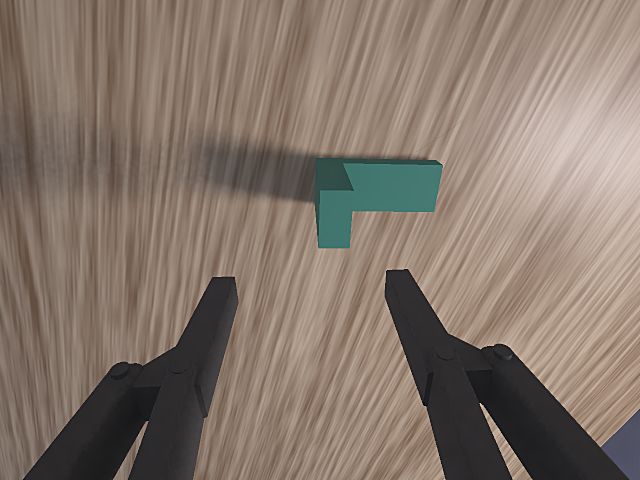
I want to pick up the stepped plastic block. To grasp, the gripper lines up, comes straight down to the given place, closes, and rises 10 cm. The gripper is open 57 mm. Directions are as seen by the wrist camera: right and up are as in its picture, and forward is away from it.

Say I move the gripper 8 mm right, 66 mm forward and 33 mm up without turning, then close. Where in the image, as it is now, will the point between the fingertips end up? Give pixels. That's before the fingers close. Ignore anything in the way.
(328, 213)

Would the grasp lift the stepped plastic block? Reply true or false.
true

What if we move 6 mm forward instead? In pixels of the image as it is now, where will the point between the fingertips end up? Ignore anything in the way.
(311, 284)

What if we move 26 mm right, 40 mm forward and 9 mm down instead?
(365, 293)

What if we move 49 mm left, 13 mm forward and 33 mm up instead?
(196, 205)

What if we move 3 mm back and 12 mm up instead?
(311, 255)
